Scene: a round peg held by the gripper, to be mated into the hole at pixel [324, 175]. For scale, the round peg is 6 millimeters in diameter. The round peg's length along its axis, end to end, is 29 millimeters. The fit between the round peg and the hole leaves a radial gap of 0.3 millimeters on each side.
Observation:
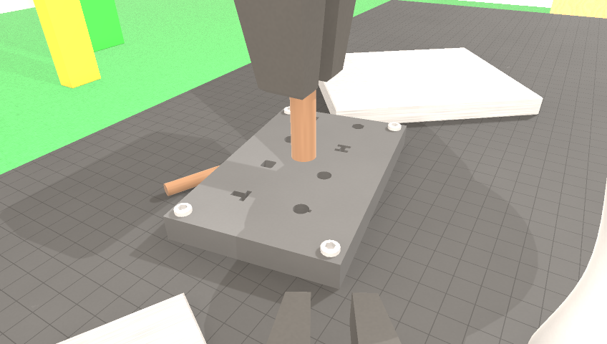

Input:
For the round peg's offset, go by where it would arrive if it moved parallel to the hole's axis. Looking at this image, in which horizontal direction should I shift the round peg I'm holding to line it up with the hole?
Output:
To the right.
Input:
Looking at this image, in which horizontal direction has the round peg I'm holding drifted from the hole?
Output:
To the left.
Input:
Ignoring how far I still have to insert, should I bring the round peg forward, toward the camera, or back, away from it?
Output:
I should bring it back.
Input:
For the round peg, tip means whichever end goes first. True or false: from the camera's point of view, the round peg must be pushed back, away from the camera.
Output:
True
